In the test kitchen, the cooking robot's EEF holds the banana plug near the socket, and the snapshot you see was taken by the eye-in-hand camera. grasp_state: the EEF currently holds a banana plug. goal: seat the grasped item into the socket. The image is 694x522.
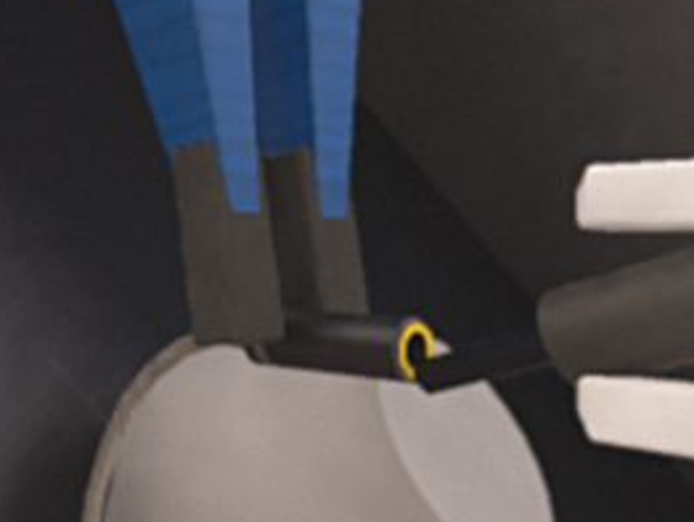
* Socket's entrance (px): [416, 351]
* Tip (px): [421, 378]
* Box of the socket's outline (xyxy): [404, 331, 428, 371]
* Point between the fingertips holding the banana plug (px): [599, 301]
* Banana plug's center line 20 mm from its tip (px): [587, 333]
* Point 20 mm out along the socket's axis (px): [591, 368]
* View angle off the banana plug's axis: 56.0°
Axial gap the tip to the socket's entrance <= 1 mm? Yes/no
Yes
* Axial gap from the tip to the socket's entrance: 0.6 mm
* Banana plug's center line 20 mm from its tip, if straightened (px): [598, 398]
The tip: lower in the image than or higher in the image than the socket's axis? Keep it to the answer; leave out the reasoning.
Lower
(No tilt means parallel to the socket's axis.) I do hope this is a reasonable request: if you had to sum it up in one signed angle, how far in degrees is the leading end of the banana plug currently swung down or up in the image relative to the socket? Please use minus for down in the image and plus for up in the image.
-18.3°
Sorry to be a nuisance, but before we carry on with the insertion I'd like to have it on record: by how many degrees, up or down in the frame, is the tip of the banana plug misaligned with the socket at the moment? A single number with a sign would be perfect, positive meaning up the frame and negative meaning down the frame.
-18.3°
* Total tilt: 18.3°
